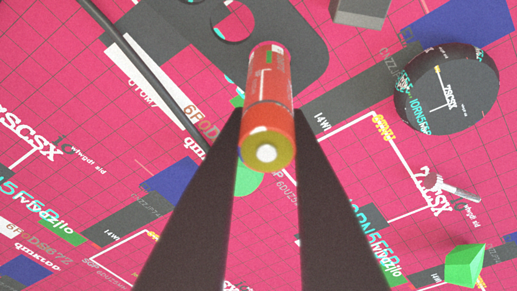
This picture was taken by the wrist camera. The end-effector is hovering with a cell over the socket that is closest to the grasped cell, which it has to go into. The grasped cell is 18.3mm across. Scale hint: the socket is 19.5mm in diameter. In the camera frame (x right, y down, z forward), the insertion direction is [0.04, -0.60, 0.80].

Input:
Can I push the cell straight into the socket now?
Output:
Yes. It's lined up and straight, so slide it straight in.
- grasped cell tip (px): (269, 63)
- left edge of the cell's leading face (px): (249, 62)
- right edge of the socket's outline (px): (290, 62)
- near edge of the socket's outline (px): (270, 41)
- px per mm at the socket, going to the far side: 2.0
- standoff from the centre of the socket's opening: 3.2 mm
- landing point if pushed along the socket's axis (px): (269, 60)
